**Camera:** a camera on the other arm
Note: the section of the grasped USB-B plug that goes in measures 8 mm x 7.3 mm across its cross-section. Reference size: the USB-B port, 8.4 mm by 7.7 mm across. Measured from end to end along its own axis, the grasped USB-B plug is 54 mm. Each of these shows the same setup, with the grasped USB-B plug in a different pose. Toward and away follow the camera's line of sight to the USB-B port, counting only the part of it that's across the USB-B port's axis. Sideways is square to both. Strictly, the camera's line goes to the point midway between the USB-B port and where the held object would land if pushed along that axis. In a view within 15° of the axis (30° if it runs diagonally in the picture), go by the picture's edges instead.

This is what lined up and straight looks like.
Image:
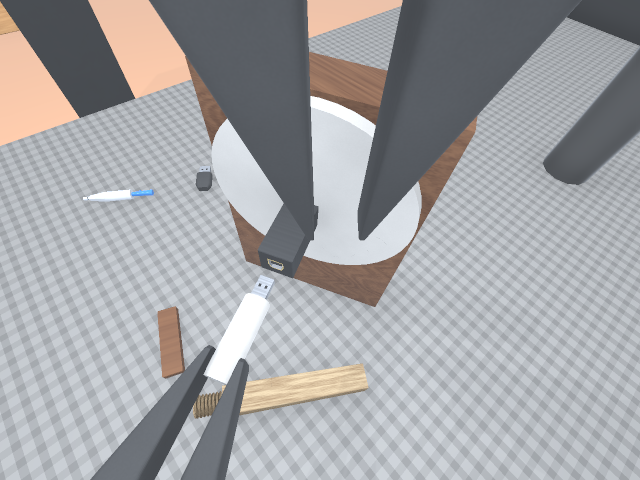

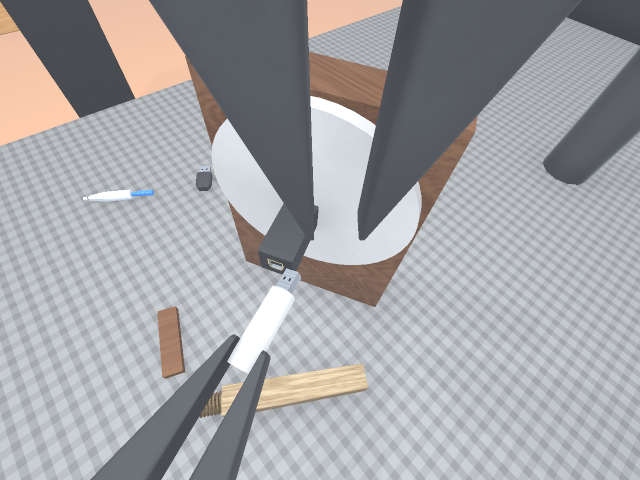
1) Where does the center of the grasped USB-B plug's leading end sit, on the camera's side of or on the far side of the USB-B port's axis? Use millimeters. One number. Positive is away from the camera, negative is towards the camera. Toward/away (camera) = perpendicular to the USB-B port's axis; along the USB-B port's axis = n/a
-6
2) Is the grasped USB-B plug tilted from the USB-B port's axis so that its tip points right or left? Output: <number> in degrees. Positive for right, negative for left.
5
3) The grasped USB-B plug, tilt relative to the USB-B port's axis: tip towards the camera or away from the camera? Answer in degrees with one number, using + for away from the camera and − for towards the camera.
-7
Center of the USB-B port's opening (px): [275, 265]
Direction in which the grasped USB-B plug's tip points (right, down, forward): [0.45, -0.78, 0.43]

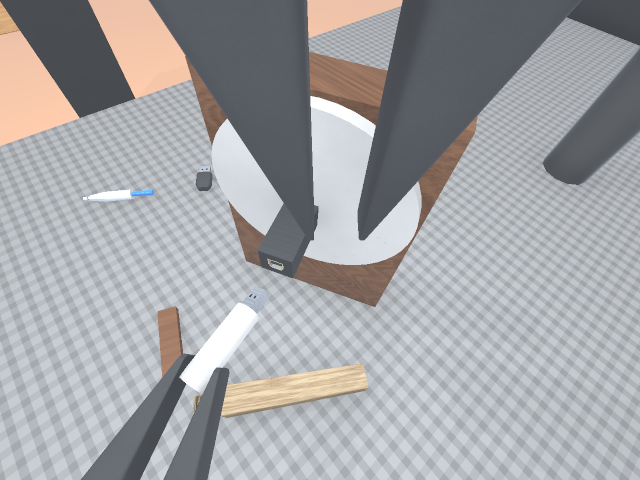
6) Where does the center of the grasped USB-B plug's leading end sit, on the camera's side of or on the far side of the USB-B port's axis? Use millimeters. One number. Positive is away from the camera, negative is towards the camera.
1
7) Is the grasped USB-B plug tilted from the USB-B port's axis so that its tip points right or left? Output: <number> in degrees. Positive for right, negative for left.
11
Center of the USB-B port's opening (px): [275, 265]
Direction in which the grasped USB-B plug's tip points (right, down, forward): [0.52, -0.71, 0.48]

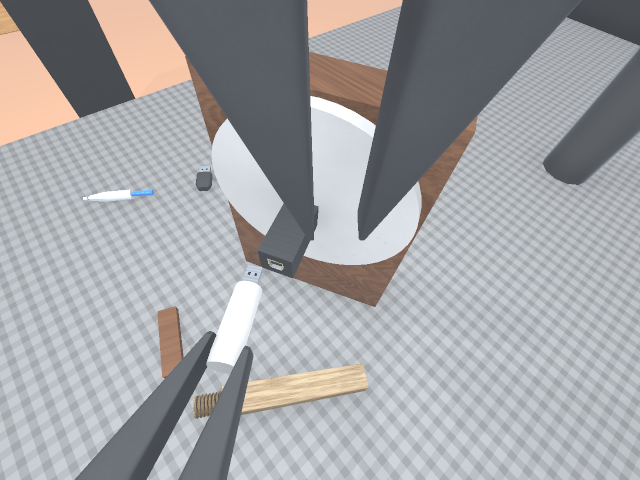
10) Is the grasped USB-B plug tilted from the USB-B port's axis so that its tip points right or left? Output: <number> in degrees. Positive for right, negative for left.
-8
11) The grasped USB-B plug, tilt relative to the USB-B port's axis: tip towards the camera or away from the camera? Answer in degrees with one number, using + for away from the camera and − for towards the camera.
14
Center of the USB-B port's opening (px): [275, 265]
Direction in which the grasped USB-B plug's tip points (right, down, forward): [0.12, -0.71, 0.69]

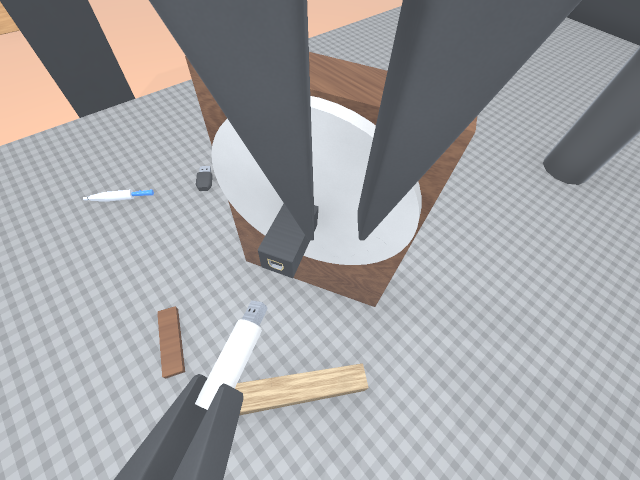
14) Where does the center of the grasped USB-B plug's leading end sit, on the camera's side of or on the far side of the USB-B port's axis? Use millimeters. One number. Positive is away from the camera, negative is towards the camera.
8
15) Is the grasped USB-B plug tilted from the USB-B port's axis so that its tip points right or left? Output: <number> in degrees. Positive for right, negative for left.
0
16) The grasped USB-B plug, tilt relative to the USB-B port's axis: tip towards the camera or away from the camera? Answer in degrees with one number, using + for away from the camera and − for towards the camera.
0
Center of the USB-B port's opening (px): [275, 265]
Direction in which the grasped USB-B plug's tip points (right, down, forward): [0.34, -0.78, 0.53]

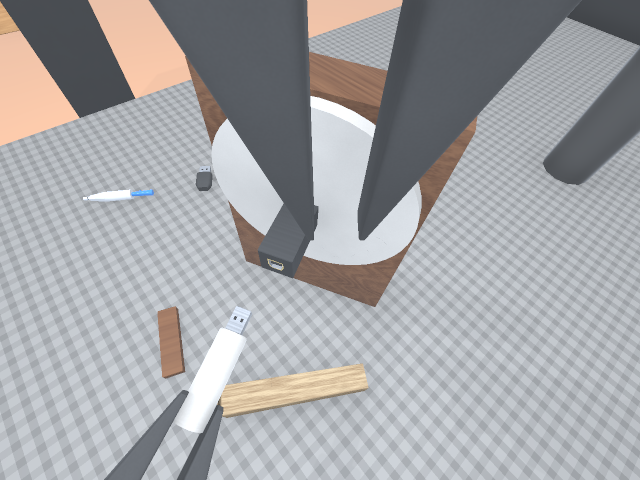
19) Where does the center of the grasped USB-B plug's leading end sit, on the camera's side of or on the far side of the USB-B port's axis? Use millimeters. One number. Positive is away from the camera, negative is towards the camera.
-1
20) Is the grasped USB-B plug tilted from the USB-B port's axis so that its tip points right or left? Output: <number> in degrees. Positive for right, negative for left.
-1
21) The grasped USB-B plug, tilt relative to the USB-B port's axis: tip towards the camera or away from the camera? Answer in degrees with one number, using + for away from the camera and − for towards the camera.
-6
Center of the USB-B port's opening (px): [275, 265]
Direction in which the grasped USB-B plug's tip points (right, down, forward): [0.35, -0.83, 0.43]

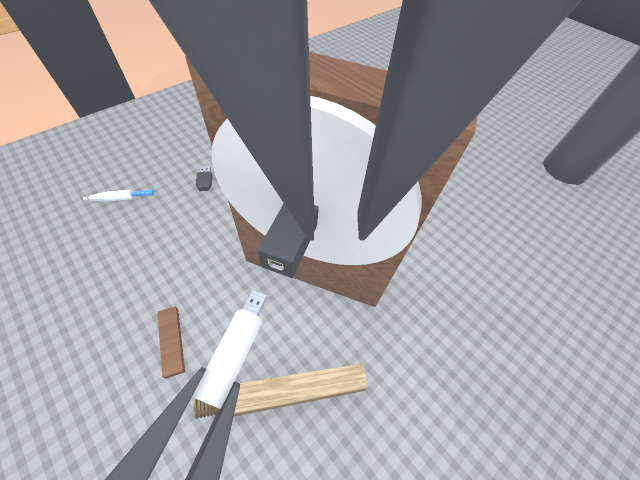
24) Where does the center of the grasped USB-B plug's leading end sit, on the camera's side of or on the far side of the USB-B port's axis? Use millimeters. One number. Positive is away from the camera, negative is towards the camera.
0
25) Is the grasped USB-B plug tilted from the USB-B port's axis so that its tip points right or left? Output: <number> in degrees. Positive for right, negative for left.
0
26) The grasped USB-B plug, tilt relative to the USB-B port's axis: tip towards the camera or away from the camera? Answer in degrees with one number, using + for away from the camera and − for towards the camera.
0
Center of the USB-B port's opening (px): [275, 265]
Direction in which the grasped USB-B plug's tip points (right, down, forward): [0.34, -0.78, 0.53]

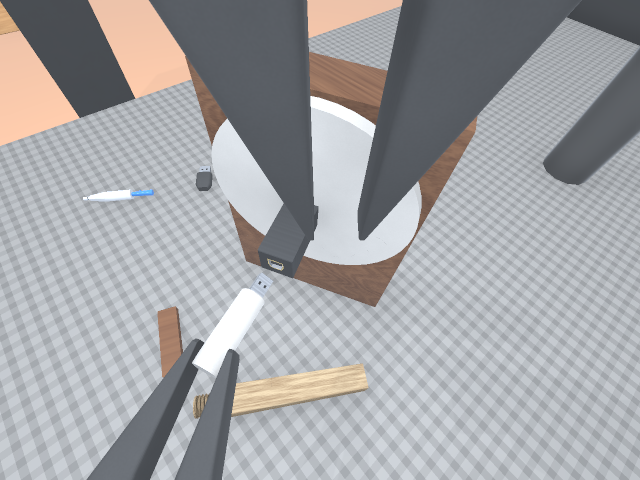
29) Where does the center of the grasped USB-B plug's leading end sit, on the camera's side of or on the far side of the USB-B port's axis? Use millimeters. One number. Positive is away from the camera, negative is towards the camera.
3
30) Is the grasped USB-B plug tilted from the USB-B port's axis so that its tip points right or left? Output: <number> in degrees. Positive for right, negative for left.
6
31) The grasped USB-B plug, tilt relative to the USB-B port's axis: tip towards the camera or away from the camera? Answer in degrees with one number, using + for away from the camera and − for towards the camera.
2
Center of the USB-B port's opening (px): [275, 265]
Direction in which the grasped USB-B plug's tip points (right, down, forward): [0.41, -0.71, 0.57]
